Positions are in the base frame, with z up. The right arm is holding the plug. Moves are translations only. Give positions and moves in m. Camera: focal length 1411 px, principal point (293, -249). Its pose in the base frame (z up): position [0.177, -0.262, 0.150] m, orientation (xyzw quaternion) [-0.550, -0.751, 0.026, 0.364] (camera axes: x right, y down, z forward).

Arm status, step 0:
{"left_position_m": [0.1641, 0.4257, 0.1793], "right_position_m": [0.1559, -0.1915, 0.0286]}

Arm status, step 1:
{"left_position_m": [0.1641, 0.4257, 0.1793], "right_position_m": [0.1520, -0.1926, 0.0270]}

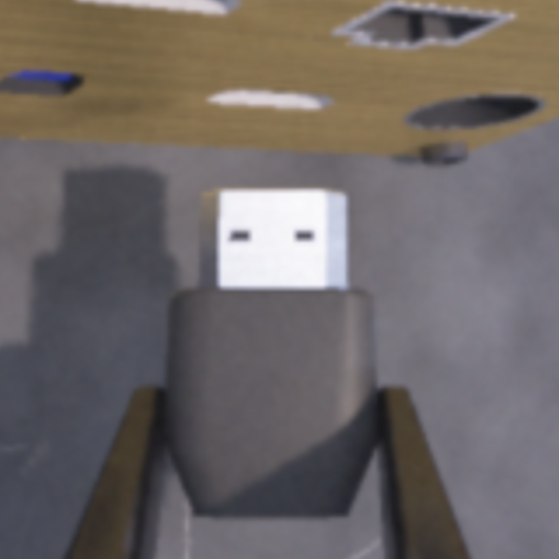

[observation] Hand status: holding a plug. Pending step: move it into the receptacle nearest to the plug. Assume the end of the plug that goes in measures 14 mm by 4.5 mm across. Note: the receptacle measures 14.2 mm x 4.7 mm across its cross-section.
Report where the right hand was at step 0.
[0.1559, -0.1915, 0.0286]
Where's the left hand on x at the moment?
0.1641 m
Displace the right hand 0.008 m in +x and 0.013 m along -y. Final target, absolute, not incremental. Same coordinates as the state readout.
[0.1600, -0.2056, 0.0270]
